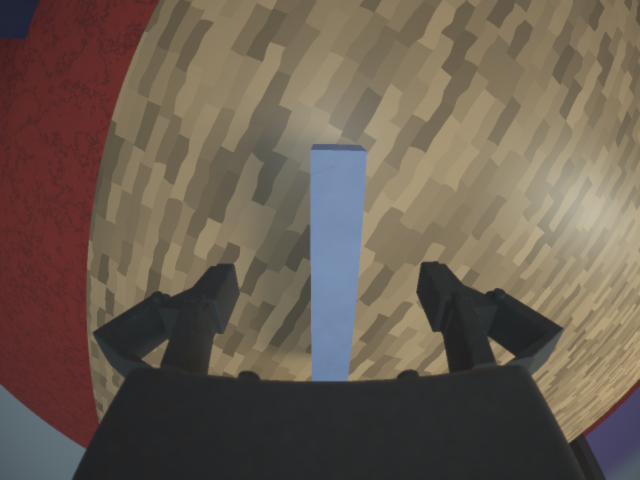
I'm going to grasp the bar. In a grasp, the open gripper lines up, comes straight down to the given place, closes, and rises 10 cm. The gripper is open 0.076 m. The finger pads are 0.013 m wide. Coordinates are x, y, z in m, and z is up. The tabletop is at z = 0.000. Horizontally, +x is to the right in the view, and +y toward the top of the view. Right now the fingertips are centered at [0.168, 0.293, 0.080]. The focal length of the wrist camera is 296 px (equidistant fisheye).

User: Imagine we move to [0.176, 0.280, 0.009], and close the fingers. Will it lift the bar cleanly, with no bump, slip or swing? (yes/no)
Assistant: yes
